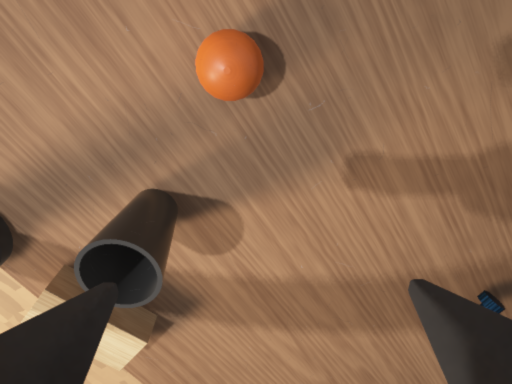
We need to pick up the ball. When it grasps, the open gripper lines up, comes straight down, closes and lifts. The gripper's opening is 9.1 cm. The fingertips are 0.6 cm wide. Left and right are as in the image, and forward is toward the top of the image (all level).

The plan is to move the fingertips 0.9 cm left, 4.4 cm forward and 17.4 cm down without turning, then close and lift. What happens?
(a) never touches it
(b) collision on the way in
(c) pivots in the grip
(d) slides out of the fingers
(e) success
e

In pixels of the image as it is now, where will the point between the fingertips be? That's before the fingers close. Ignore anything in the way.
(247, 69)

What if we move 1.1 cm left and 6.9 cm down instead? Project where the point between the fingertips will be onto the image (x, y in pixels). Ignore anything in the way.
(238, 189)

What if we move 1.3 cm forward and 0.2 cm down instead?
(262, 249)

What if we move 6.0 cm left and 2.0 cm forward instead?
(53, 231)

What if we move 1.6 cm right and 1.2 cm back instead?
(311, 315)

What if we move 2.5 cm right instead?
(342, 287)

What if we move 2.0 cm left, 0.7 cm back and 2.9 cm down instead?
(212, 250)

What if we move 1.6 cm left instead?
(210, 286)

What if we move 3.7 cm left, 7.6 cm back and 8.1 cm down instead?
(201, 289)
